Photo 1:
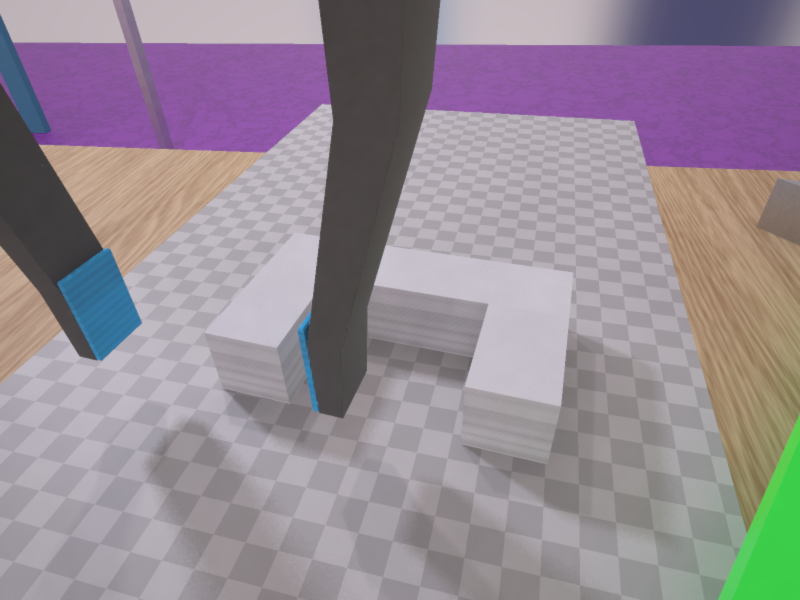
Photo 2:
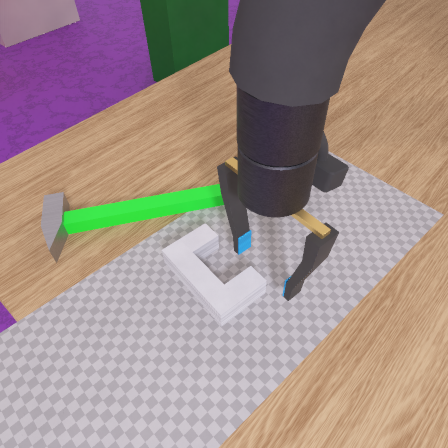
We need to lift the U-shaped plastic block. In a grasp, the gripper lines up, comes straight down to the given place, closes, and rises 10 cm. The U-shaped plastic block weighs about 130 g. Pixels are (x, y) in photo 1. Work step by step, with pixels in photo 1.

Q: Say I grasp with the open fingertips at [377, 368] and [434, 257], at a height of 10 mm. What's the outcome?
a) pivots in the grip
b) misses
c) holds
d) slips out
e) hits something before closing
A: Way in: clear.
The fingers overlap it by 17 mm from their tips.
Width at the pads: 26 mm
Once gripped, the pads press on it head-on.
Weight: about 130 g
Center of mass: [405, 319], 14 mm horizontally from the middle of where it's gripped
The pads can hold that.
Answer: c
